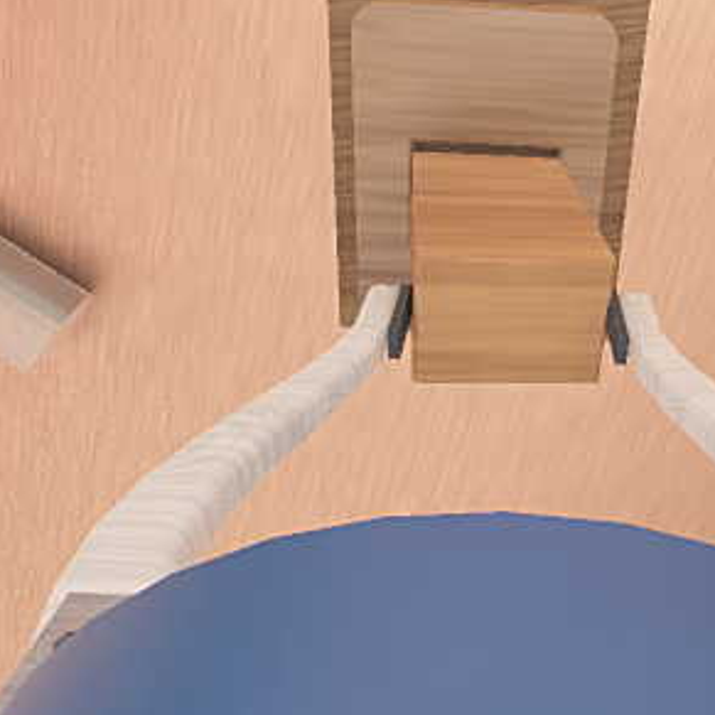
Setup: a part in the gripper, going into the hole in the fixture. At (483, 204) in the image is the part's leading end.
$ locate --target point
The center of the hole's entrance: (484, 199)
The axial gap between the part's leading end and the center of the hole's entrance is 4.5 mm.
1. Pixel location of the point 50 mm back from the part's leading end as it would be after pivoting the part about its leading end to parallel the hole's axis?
(473, 273)

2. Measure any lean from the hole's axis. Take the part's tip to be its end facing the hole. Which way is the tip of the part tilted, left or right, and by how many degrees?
Left, 7.5 degrees

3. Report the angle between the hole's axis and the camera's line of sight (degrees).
17.5°

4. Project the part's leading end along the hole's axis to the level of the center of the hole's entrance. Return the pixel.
(483, 199)

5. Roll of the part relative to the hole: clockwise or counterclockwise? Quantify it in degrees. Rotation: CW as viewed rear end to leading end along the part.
Clockwise, 1.5°

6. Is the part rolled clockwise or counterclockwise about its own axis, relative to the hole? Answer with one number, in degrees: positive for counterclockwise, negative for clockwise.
-1.5

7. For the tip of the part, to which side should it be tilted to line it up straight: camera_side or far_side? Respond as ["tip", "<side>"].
["tip", "far_side"]

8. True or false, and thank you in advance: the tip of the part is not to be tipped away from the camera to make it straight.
False

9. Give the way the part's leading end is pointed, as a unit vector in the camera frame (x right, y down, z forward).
[-0.12, -0.45, 0.88]

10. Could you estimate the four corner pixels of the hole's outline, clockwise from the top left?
(413, 143), (559, 151), (551, 251), (413, 244)

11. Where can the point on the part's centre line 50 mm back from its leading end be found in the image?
(502, 283)

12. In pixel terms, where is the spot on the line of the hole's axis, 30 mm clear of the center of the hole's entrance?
(480, 235)
